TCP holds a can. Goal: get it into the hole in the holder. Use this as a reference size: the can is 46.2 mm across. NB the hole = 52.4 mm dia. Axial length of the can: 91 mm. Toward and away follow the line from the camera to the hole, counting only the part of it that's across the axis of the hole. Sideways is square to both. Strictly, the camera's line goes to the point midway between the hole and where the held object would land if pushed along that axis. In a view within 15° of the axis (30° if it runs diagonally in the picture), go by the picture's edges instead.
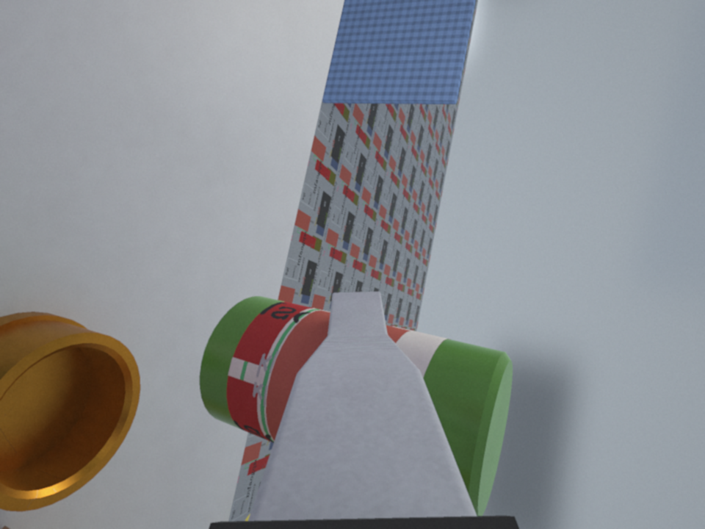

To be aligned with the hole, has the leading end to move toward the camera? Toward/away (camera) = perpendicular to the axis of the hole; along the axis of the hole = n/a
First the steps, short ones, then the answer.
Leading end at (243, 356), hole at (68, 417)
Gap along the axis ≈ 57.7 mm
Pushed straight in, it lands at (130, 325)
Its miss has a component of 11.7 px away from the camera
Scale that way ≈ 2.02 px/mm
Offset = 11.7 / 2.02 = 5.8 mm
So: yes
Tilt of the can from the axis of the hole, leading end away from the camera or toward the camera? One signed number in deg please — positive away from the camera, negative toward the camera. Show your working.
Leading end at (243, 356)
50 mm back along its center line: (364, 394)
If it were straight, that would be at (369, 391)
The difference has a component of 3.6 px toward the camera
At about 1.01 px/mm, that's 3.6 / 1.01 = 3.6 mm
Its rear end leans asin(3.6 / 50) = 4° that way, so its leading end points away from the camera
So: 4
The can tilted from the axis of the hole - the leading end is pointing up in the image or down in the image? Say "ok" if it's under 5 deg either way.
ok
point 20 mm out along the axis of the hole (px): (106, 433)
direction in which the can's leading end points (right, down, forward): [-0.88, -0.15, 0.45]
